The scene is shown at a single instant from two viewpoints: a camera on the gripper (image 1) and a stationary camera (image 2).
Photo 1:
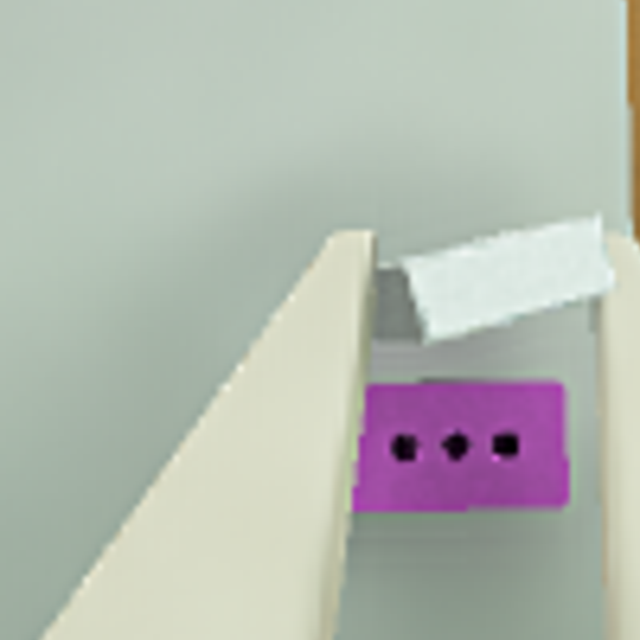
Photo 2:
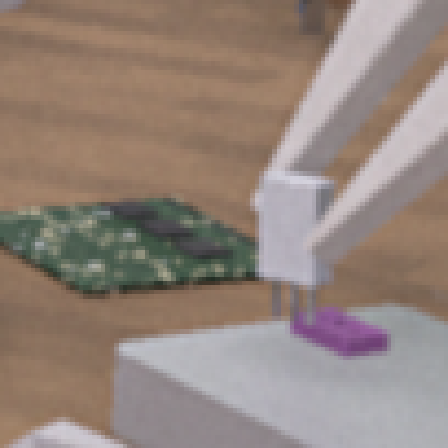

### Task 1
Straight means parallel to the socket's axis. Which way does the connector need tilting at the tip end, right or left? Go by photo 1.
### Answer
Right
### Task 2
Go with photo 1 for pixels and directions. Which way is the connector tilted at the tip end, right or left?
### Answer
Left
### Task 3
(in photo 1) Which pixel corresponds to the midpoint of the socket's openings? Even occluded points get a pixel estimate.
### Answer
(455, 446)
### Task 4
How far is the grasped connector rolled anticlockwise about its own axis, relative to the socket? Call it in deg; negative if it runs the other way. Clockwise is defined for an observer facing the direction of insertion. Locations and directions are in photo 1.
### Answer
13.6
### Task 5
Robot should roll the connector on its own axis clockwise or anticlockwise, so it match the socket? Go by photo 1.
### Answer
clockwise
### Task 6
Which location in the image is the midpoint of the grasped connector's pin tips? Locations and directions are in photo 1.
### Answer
(426, 286)
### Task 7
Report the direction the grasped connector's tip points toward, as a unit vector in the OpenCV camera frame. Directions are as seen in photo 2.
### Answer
[0.00, 0.97, 0.24]
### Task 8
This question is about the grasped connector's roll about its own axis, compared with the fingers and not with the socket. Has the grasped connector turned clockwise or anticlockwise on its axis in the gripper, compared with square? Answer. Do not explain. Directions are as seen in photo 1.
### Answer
Anticlockwise
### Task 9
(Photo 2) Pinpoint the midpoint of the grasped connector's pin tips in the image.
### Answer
(293, 321)
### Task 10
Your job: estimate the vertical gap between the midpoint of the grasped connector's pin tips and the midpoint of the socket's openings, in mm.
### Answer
2.2 mm
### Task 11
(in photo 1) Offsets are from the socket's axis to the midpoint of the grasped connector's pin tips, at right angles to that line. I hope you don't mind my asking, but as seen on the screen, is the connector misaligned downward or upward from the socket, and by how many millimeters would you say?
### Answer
Upward, 10.9 mm
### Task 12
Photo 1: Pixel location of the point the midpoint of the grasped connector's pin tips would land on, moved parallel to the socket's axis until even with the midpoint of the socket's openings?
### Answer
(422, 286)
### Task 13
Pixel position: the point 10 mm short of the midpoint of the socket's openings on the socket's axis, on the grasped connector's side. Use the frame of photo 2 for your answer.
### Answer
(344, 263)
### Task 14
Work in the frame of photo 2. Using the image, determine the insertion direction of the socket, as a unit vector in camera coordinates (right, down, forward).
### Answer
[-0.03, 0.95, 0.31]
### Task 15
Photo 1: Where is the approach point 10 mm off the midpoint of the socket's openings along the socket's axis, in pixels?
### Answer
(479, 456)
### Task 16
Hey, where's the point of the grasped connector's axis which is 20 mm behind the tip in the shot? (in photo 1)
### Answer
(500, 280)
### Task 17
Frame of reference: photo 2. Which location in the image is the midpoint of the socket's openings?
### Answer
(339, 323)
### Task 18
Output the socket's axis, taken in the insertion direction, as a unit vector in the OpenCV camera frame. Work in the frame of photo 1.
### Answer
[-0.12, 0.11, 0.99]
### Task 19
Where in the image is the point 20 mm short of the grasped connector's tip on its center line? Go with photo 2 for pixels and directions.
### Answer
(297, 198)
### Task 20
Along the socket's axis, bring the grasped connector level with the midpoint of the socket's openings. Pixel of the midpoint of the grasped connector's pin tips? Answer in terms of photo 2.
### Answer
(292, 334)
